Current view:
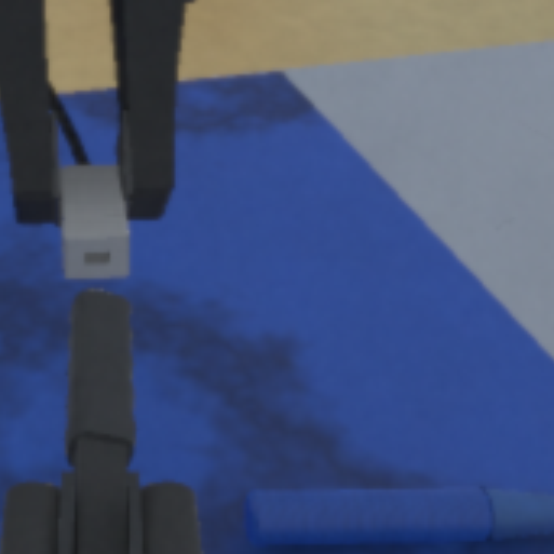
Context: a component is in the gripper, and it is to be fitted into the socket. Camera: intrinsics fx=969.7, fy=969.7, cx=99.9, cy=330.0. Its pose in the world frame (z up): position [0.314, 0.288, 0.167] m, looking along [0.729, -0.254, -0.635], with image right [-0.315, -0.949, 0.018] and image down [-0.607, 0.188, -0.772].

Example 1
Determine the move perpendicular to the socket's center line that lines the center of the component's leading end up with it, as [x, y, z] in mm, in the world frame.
[0.0, 0.0, 1.3]

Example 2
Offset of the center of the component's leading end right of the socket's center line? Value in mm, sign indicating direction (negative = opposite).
-0.2

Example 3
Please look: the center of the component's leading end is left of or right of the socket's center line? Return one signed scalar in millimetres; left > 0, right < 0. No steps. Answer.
0.2

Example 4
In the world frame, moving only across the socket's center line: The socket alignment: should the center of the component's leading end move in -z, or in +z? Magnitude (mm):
+z, 1.3 mm

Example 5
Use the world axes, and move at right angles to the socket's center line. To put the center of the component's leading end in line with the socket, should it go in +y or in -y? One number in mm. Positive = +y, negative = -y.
0.0

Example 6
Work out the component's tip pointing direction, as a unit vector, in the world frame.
[0.95, -0.32, -0.07]

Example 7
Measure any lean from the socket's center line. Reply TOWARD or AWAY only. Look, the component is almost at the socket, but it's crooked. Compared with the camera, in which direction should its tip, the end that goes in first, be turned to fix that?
TOWARD

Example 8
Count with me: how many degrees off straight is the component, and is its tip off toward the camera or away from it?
3 degrees, away from the camera.

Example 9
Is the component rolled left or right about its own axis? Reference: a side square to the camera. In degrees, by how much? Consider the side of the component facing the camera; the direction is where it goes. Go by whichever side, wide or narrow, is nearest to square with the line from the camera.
Unclear from this view: probably between 4° right and 44° right. A closer look or another angle would help.

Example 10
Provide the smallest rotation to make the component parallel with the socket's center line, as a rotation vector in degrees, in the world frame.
[-1, -3, 4]

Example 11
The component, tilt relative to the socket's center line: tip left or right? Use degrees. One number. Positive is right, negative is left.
4

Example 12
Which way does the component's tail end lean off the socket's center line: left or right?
left

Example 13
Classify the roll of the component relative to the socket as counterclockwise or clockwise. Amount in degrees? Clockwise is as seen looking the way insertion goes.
Hard to tell from this view: probably between 46° clockwise and 7° clockwise. I'd look again from closer, or from another side.

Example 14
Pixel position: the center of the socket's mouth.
(96, 258)

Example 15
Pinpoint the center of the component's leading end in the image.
(100, 294)

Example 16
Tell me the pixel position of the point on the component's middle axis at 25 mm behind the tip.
(100, 393)

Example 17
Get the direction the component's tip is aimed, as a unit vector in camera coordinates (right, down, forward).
[0.00, -0.58, 0.81]

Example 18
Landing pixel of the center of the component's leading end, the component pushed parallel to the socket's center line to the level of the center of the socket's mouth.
(96, 264)

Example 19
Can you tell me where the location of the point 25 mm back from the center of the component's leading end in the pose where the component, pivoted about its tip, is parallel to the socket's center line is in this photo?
(113, 400)
